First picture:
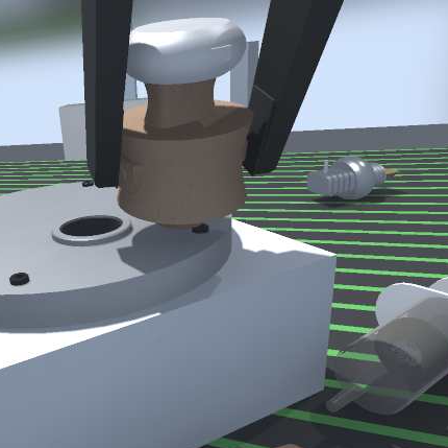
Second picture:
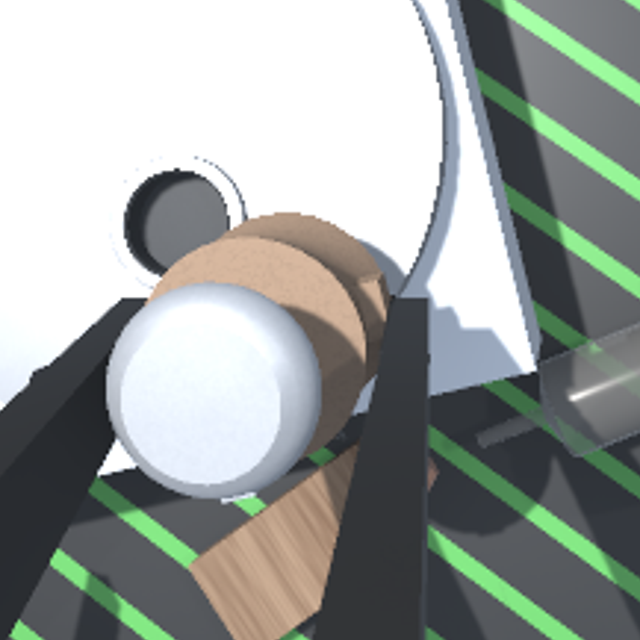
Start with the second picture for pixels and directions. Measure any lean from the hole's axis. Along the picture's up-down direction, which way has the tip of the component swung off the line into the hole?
Upward
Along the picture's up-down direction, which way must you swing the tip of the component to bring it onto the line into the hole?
Downward
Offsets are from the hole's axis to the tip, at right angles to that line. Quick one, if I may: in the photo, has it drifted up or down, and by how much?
Down, 20 mm
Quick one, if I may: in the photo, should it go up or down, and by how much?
Up, 20 mm
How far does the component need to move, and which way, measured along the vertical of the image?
20 mm toward the top
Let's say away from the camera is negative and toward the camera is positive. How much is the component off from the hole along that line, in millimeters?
+22 mm
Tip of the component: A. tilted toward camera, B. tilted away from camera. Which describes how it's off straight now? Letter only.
A
